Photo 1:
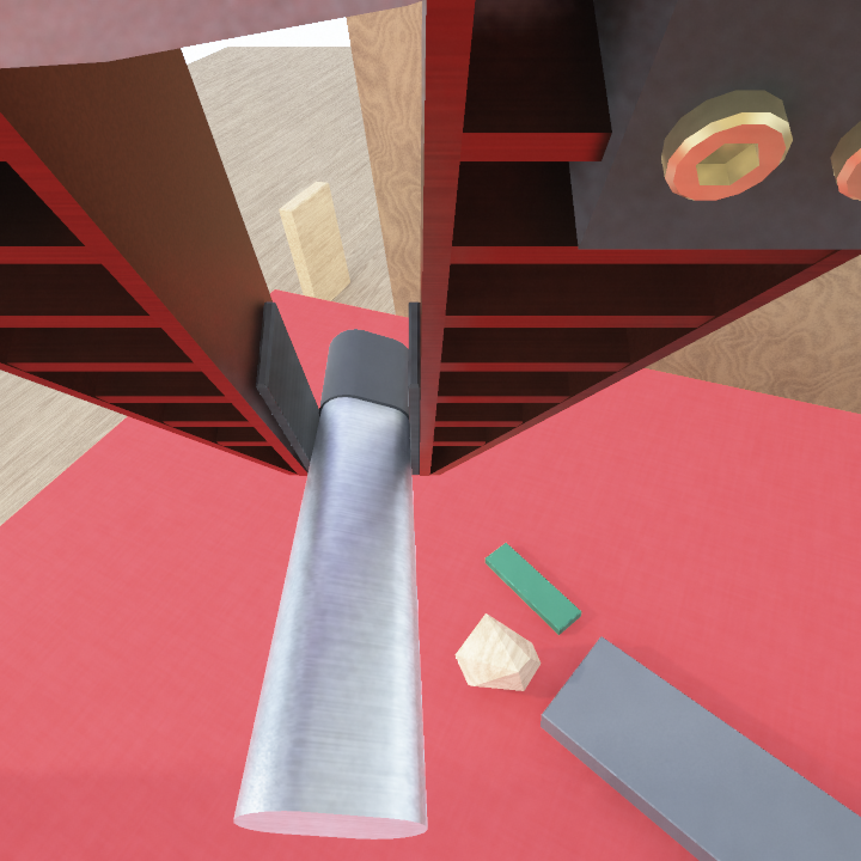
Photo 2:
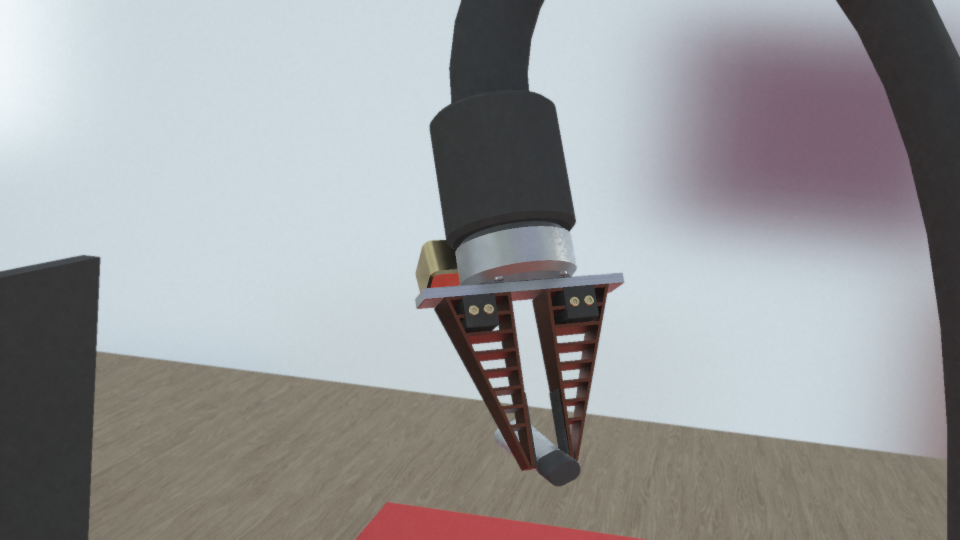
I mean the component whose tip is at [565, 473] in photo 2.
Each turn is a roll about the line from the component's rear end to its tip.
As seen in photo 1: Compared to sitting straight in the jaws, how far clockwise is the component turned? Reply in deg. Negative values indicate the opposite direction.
20
